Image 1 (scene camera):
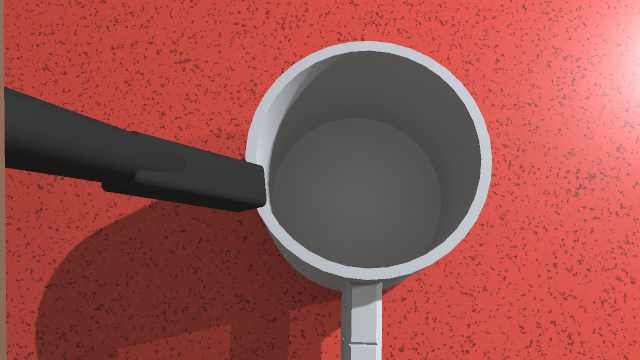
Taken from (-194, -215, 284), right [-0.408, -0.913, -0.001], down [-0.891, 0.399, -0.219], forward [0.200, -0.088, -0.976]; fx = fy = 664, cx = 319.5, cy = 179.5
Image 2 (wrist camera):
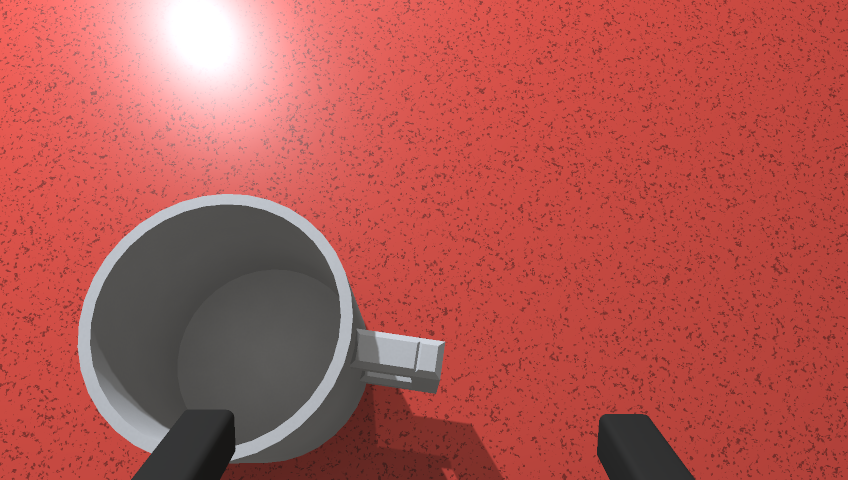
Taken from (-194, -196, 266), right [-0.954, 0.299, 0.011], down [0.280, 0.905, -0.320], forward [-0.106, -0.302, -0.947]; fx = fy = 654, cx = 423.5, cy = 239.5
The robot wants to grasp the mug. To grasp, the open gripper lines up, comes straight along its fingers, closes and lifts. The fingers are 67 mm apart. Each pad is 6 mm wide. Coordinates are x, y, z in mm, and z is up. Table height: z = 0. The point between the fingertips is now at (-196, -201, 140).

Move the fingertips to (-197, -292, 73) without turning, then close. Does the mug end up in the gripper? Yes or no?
No
